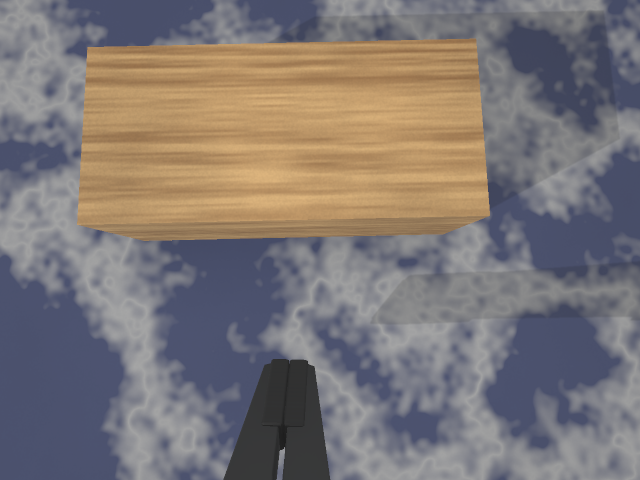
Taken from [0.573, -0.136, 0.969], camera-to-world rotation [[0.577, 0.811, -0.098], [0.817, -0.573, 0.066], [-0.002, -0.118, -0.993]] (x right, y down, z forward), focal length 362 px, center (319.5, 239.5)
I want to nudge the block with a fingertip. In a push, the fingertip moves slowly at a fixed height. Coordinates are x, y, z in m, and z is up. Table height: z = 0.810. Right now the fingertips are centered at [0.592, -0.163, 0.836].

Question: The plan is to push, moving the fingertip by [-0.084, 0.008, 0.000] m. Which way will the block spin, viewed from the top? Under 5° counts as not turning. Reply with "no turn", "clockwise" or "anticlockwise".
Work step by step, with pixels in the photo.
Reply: The push goes from [290, 372] to [182, 172].
In the photo, it goes mostly up.
The center of mass is at [288, 152].
The push's line passes left of the center of mass.
Pushing up, left of the center of mass, turns it clockwise.
Answer: clockwise
